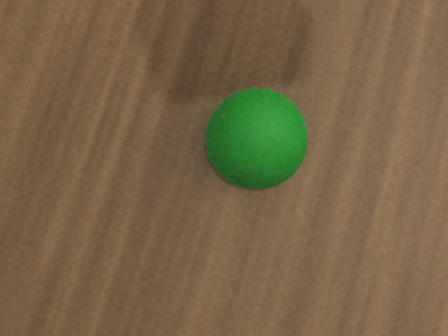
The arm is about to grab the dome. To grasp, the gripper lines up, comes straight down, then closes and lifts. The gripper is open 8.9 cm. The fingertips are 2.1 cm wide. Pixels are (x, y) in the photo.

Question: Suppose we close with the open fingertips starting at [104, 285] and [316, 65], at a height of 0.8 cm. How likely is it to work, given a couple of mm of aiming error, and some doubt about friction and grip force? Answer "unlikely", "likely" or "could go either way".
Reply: could go either way
